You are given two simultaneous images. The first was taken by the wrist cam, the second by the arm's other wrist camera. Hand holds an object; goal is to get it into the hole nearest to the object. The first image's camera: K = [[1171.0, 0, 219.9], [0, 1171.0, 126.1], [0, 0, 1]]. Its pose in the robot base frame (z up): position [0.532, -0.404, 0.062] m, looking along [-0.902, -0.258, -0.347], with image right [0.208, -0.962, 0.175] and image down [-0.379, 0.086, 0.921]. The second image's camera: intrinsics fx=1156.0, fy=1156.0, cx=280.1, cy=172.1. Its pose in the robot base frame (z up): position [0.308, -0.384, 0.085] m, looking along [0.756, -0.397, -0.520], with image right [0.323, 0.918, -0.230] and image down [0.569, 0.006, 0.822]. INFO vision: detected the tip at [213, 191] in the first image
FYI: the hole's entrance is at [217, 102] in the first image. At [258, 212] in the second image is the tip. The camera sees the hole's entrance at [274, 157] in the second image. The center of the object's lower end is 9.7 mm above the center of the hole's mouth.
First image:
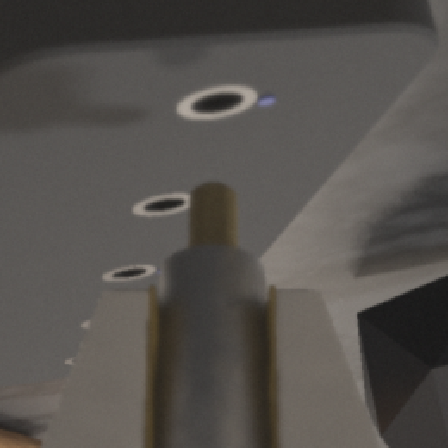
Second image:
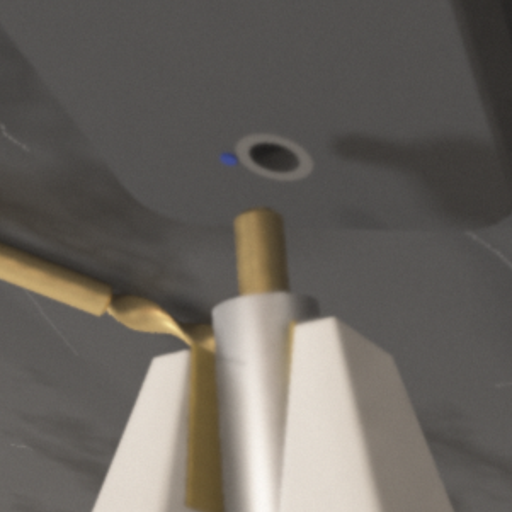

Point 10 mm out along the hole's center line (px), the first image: [232, 183]
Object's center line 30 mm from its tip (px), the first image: [212, 438]
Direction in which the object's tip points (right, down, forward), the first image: [0.00, -0.78, 0.63]
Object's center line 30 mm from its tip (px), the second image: [280, 488]
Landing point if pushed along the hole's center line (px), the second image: [278, 142]
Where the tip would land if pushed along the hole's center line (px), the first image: [198, 113]
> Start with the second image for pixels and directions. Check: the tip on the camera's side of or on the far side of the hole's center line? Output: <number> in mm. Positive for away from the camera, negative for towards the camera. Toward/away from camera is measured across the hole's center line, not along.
-3.4
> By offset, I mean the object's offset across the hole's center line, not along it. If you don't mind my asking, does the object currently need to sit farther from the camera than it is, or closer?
farther
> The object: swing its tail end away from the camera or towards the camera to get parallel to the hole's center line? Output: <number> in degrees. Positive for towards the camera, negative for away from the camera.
8.0
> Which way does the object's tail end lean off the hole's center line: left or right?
Right
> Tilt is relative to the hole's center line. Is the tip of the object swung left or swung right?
It's swung left.
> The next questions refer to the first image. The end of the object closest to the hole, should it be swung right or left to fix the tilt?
It should be swung left.
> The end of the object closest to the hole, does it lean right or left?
It leans right.
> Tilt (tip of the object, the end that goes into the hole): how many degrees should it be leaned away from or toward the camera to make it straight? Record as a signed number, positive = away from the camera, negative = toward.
-19.0°
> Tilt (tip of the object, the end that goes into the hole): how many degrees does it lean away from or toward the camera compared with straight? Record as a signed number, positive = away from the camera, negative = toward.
19.0°
